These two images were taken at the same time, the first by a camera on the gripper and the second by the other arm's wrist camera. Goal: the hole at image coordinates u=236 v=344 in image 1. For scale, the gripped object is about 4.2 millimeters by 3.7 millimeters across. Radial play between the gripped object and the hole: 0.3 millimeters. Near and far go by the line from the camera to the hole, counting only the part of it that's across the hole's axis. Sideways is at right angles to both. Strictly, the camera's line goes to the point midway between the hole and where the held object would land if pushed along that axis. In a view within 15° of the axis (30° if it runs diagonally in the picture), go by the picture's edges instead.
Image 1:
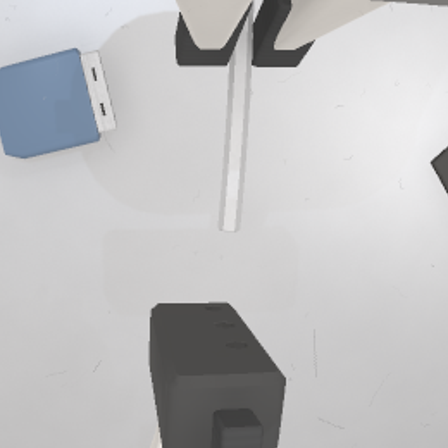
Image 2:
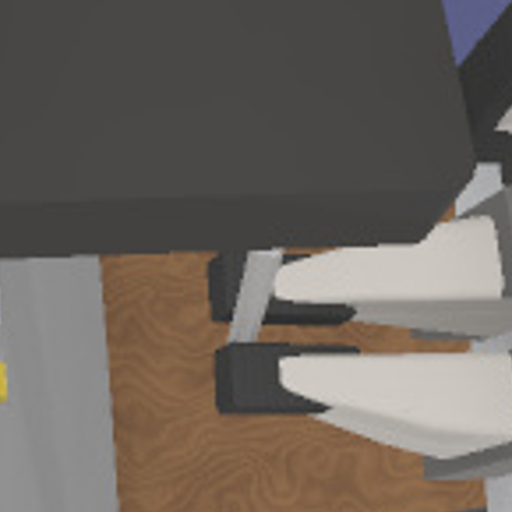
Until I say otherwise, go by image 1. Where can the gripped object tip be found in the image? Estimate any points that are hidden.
(228, 230)

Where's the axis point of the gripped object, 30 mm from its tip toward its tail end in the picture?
(240, 69)

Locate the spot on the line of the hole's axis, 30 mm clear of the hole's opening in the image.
(244, 200)

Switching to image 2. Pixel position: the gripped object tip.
(269, 241)

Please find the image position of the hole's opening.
(260, 195)

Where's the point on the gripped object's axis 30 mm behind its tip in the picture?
(246, 321)

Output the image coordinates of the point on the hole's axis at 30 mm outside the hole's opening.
(223, 287)

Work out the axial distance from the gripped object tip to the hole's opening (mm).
24.9 mm

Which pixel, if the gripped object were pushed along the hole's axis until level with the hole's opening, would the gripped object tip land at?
(306, 157)

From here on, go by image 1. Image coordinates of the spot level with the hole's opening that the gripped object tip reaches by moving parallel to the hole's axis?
(222, 354)

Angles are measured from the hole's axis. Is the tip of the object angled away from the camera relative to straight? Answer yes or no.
yes

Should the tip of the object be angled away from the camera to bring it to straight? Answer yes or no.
no

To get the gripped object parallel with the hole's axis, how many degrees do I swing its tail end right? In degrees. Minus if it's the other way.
-3.3

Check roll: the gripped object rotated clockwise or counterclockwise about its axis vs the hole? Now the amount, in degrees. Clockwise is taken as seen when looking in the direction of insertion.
counterclockwise, 18.1°

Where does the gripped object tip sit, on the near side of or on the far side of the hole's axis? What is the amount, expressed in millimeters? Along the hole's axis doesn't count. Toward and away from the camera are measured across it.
near side, 6.1 mm

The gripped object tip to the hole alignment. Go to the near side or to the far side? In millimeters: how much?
far side, 6.1 mm
